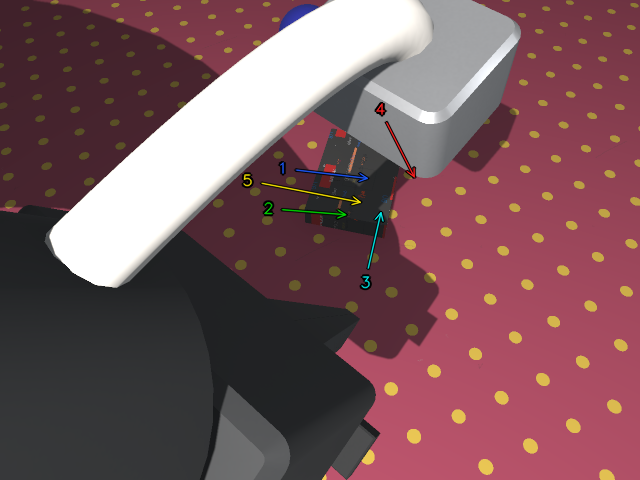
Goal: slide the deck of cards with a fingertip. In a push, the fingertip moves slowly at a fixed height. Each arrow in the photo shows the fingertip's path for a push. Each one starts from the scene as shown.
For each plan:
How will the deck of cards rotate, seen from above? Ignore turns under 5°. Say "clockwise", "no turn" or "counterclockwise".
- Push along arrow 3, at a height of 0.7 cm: counterclockwise
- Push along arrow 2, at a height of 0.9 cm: counterclockwise
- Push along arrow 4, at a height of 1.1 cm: clockwise
